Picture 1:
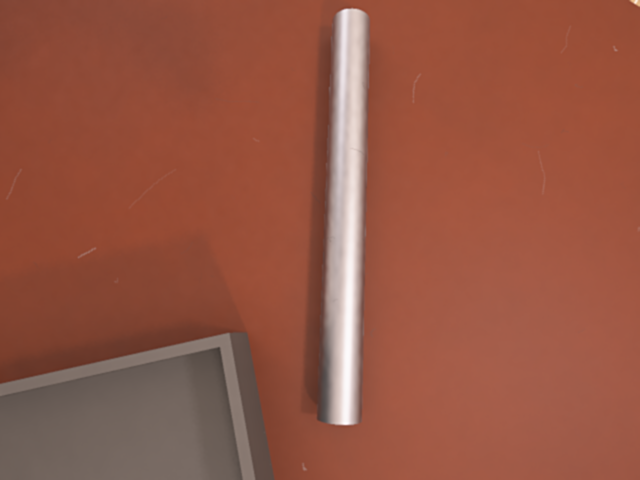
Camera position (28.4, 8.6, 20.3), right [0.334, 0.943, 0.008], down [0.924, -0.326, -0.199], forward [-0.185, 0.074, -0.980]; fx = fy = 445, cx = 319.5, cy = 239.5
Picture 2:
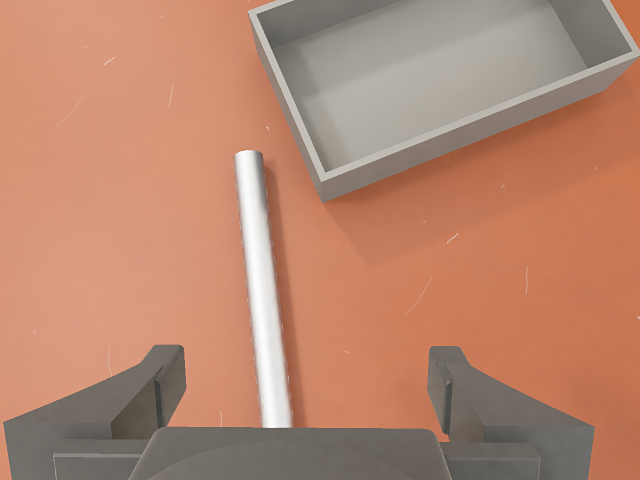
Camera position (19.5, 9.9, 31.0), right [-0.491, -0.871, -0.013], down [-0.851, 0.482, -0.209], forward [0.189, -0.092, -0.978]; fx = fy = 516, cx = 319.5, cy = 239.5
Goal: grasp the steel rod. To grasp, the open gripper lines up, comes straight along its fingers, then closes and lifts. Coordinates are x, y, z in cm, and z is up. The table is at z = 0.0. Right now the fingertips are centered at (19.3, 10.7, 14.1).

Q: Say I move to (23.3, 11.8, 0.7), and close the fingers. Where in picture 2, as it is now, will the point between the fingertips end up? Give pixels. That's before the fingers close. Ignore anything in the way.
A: (265, 309)

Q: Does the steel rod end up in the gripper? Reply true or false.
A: true
